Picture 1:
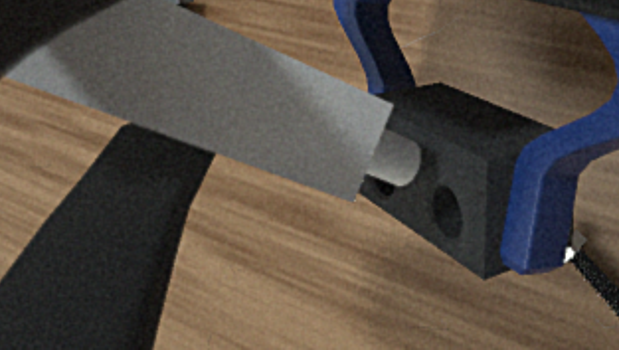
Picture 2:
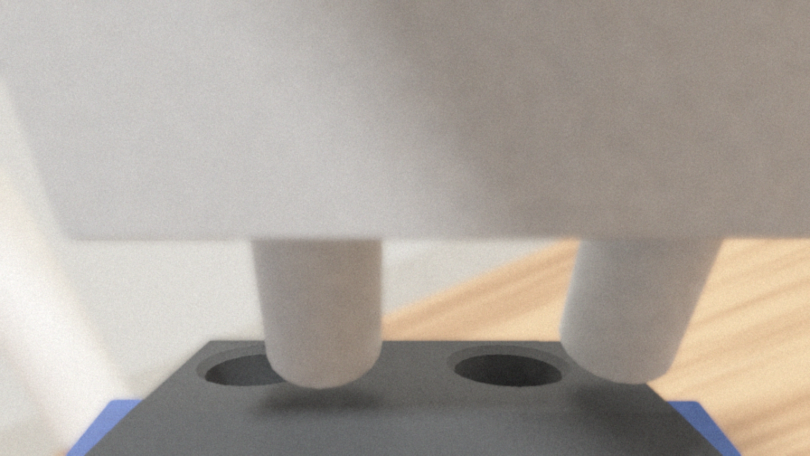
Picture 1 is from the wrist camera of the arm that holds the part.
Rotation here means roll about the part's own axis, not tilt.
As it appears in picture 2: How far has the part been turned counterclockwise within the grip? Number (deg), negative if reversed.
11

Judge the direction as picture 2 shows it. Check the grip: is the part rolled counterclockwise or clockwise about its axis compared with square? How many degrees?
11° counterclockwise
